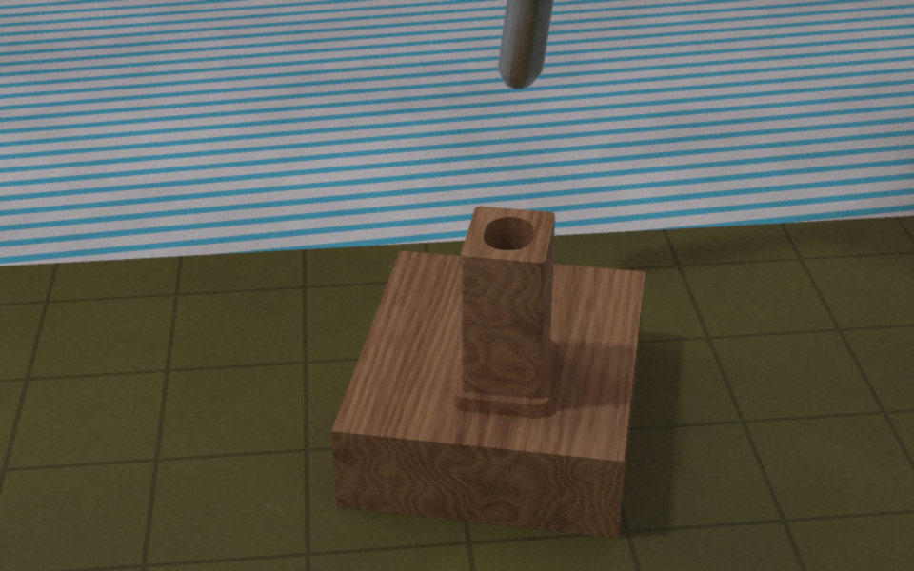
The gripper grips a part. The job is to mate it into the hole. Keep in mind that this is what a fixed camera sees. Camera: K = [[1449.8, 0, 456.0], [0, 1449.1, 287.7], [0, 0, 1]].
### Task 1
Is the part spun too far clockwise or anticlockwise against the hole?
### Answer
clockwise
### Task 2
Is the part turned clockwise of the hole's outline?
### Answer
Yes.
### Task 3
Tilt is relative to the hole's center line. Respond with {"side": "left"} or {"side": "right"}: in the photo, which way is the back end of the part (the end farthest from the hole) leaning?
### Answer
{"side": "right"}
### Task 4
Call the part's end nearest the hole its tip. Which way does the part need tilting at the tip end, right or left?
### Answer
Right
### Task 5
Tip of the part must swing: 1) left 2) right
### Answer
2
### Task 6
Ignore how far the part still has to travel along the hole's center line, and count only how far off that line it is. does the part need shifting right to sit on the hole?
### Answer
no
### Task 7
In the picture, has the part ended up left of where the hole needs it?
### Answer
No
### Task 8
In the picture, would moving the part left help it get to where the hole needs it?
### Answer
Yes
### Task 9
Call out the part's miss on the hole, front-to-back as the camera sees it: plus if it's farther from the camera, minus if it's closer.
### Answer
+73.5 mm
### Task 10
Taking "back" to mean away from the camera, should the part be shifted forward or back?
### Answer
forward
